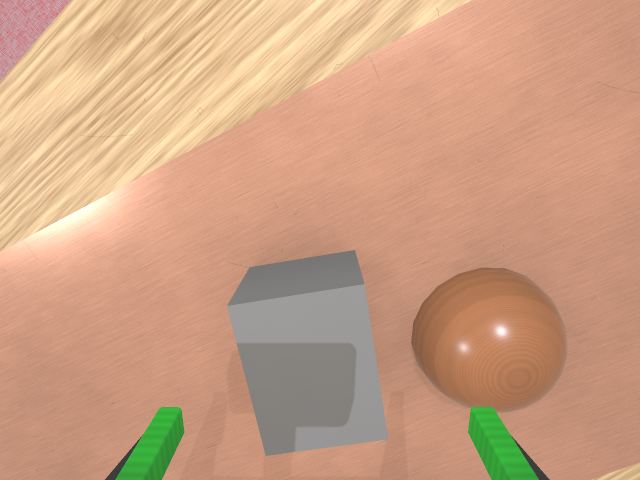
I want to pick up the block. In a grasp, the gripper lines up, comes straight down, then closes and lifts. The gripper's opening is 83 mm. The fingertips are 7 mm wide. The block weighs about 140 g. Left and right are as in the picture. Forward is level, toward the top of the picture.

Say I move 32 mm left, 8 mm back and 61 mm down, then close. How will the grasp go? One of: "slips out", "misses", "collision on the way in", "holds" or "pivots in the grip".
collision on the way in

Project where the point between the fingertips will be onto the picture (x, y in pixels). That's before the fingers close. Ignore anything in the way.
[254, 336]

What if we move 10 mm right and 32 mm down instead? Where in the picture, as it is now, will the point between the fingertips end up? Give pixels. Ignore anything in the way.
[353, 357]

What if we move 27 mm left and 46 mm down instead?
[260, 338]
